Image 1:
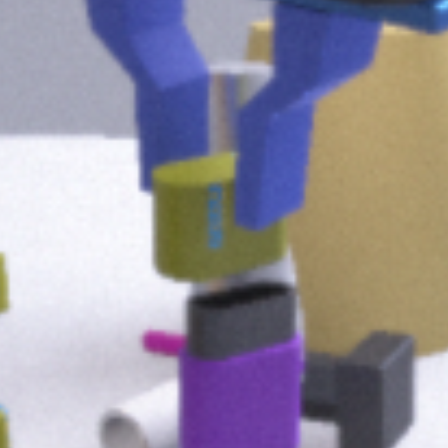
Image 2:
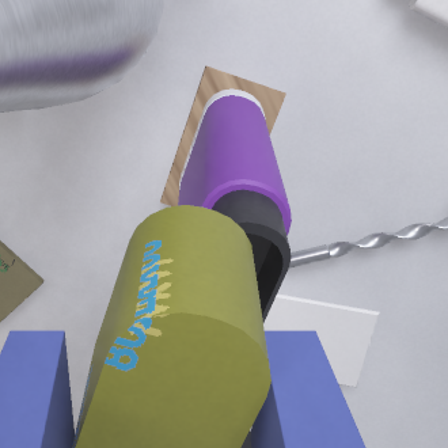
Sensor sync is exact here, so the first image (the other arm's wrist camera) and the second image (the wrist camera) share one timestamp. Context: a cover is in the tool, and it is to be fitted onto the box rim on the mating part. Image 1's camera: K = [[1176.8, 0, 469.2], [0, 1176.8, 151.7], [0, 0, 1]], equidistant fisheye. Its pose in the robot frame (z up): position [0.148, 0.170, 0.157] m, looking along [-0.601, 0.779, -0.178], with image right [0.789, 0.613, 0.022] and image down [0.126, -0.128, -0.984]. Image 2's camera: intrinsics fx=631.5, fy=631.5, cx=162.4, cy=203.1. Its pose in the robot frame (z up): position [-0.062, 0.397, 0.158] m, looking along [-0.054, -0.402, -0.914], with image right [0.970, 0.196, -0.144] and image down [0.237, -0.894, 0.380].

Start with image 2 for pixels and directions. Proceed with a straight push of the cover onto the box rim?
No. Swing the cover's back end 3° nearer to the camera, pivoting on its leading end. Move the cover 8.8 mm to the right and 2.9 mm further from the camera. Then guide it straight on.
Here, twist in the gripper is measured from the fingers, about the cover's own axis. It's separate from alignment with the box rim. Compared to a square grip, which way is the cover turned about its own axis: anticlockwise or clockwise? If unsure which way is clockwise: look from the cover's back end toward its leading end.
Clockwise
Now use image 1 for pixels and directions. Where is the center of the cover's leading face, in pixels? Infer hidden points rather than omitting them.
(220, 261)
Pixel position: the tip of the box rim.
(241, 295)
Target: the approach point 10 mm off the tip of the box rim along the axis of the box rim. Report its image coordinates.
(242, 255)
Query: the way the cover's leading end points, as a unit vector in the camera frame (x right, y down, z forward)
[-0.07, 0.96, 0.28]
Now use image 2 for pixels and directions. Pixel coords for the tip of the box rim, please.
(228, 307)
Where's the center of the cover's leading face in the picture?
(169, 310)
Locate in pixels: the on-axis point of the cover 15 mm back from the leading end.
(164, 383)
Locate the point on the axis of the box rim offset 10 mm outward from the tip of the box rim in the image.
(230, 347)
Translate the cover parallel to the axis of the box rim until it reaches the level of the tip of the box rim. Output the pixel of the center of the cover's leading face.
(171, 289)
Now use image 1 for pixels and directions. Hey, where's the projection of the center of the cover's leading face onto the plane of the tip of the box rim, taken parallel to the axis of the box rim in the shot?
(220, 283)
